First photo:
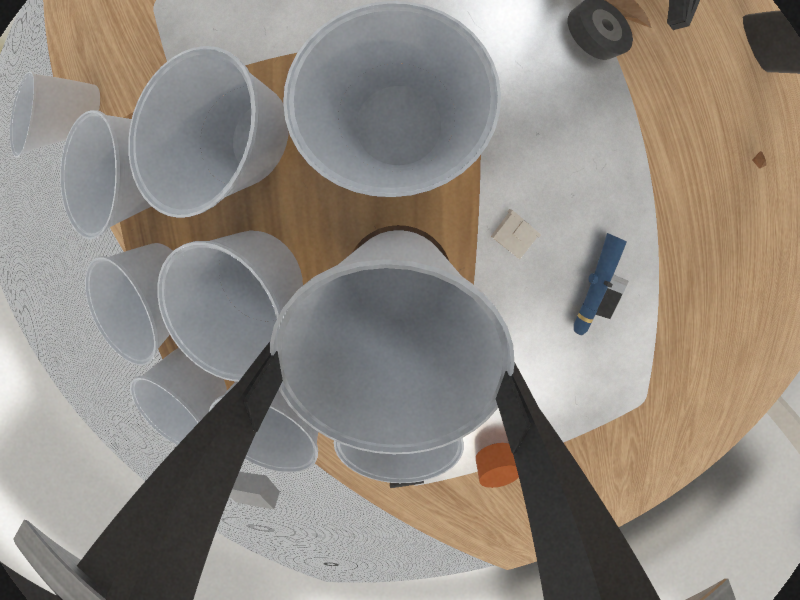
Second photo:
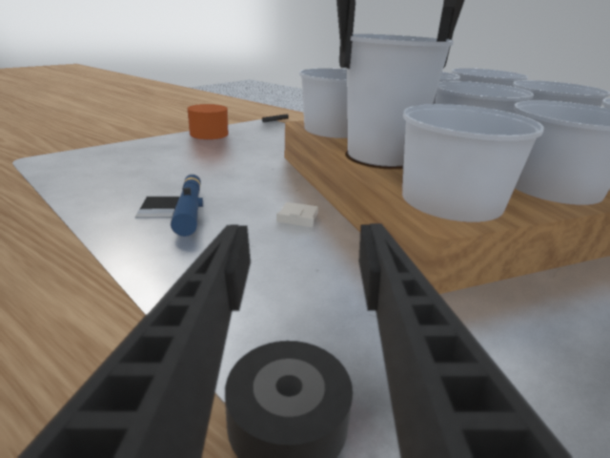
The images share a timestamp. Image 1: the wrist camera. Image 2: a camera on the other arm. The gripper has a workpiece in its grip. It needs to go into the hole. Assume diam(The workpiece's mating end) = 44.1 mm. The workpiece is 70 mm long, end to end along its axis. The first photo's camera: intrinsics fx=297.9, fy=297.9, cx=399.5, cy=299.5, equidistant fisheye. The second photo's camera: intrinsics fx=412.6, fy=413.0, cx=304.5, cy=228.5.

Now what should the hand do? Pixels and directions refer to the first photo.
It's lined up and straight, so guide it straight in.
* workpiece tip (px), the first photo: [398, 278]
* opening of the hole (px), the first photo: [398, 277]
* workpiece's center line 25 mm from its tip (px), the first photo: [396, 302]
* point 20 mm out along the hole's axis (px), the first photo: [397, 295]
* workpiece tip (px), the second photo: [381, 154]
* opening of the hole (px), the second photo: [381, 156]
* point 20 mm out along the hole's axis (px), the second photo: [385, 126]
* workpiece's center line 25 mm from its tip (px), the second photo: [387, 115]
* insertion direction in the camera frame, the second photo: [-0.04, 0.88, 0.47]
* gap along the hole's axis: 2 mm
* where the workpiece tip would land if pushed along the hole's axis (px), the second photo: [381, 156]
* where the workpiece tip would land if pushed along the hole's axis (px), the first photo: [398, 277]
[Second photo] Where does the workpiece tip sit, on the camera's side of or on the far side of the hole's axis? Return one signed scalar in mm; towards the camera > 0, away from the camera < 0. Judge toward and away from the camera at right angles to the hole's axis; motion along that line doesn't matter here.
0
